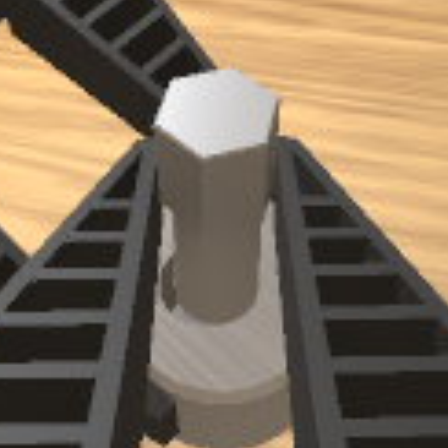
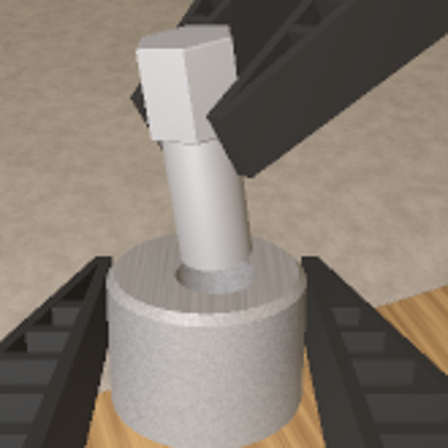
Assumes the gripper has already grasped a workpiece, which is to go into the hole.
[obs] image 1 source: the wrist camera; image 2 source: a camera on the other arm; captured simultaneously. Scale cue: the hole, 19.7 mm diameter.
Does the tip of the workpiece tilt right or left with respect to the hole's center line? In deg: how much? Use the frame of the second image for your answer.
8° right

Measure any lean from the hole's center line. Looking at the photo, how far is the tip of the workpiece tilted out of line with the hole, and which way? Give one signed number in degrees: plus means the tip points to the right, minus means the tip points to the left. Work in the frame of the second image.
8°

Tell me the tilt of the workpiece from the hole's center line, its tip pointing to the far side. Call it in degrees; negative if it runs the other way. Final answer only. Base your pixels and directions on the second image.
5

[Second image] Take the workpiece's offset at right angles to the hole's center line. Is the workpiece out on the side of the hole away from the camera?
Yes

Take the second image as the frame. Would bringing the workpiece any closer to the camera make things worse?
No

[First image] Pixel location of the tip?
(216, 287)

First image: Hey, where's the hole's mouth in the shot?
(203, 282)

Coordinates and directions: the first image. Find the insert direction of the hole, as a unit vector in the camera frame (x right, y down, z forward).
[0.00, 0.66, 0.75]

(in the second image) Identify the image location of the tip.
(216, 251)

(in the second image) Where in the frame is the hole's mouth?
(215, 274)

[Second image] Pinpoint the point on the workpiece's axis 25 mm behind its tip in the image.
(202, 158)

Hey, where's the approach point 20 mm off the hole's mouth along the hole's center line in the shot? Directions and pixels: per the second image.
(216, 196)

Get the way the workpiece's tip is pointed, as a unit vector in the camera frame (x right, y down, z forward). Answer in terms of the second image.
[0.13, 0.93, 0.34]

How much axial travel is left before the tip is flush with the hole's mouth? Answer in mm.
4 mm

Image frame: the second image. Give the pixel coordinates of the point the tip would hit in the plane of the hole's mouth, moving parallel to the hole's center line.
(216, 266)

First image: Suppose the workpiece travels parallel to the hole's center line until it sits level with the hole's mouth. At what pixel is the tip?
(217, 295)
